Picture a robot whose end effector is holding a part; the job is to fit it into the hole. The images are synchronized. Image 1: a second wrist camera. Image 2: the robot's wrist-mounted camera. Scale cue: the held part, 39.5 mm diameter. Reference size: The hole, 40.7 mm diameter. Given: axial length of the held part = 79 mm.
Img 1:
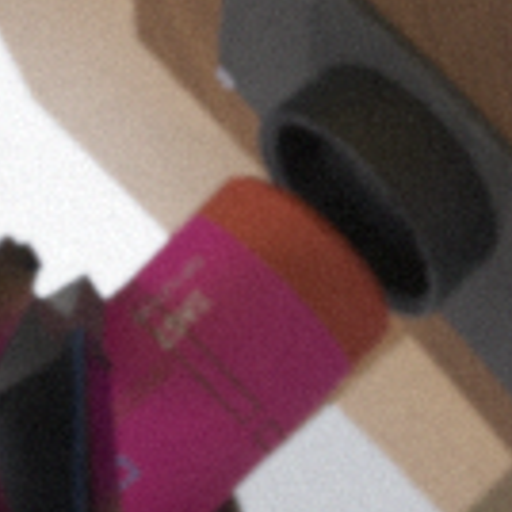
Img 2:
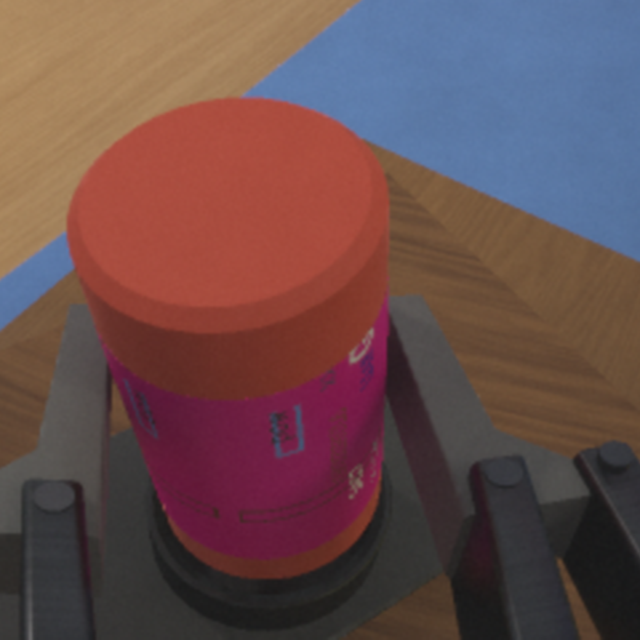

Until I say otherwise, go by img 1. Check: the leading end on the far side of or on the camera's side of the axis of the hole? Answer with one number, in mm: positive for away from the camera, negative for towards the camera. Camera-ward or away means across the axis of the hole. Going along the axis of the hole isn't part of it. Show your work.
Img 1: leading end at [314, 249], hole at [342, 220]
Img 2: leading end at [271, 486], hole at [269, 495]
Let g be the gap along the axis, d the offset away from img 1's camera, and s the offset downward in img 1
s ≈ 0.8 mm
In img 1 it looks 7.1 mm out along the axis: 0.94 g + 0.35 d = 7.1
In img 2 it looks 1.7 mm out along the axis: 0.42 g + 0.78 d - 0.46 s = 1.7
Solving: g = 8.2 mm, d = -1.8 mm
So: -1.8

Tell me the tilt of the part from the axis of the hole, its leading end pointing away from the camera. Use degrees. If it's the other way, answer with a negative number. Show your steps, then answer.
If it were straight, the part would be seen about 72° from end-on
It's seen about 76° from end-on
Its tail end leans 76 - 72 = 4° away from the camera, so its leading end points towards the camera
So: -4

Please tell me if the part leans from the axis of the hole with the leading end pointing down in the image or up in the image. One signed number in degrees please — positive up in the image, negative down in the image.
5
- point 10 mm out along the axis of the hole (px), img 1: [302, 254]
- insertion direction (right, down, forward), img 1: [0.78, -0.61, 0.16]
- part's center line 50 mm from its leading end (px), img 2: [247, 333]
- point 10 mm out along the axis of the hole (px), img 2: [271, 473]
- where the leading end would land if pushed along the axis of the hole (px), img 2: [269, 504]
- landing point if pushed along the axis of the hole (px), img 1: [347, 221]

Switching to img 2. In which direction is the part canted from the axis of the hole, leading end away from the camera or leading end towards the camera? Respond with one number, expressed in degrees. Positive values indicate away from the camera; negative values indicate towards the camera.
-1

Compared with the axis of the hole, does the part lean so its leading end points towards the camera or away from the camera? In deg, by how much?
towards, 1°
